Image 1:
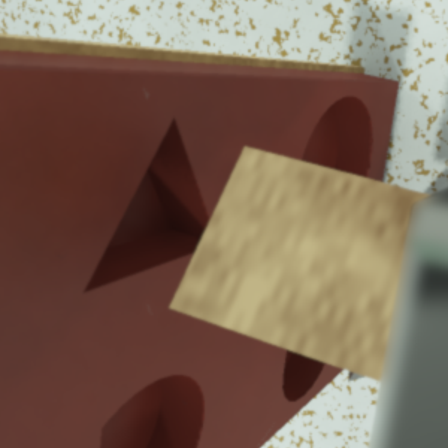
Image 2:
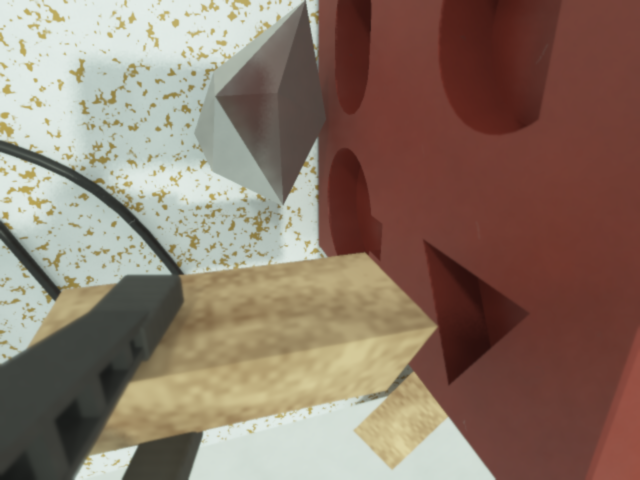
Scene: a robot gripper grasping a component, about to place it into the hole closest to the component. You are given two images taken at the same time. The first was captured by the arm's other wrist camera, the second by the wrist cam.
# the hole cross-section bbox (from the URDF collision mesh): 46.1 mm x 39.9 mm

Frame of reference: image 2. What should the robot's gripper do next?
It's lined up and straight, so slide it straight in.
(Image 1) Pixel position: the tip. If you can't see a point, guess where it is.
(233, 237)
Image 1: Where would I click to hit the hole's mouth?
(164, 217)
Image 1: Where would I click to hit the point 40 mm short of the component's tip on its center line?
(377, 281)
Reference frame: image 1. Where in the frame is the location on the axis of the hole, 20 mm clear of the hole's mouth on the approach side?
(229, 237)
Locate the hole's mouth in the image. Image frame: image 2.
(459, 311)
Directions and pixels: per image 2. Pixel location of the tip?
(391, 321)
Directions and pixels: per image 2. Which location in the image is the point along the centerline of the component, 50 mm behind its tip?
(199, 355)
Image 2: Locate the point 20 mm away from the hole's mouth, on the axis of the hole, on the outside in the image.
(395, 322)
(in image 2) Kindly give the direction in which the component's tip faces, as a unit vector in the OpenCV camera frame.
[0.96, -0.11, 0.26]
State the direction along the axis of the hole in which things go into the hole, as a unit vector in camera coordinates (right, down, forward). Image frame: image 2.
[0.96, -0.11, 0.26]
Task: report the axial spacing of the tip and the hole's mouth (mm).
20.7 mm
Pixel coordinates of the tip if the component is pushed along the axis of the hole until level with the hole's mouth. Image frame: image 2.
(458, 310)
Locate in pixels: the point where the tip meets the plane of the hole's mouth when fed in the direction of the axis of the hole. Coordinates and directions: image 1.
(166, 216)
